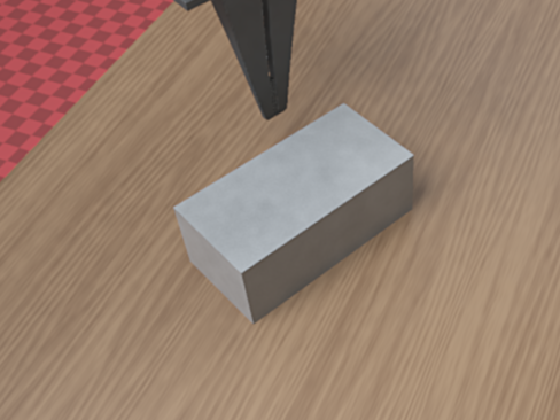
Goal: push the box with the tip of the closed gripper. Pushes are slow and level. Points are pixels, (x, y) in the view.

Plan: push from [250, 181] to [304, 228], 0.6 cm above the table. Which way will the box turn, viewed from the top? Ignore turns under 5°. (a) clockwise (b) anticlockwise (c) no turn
c
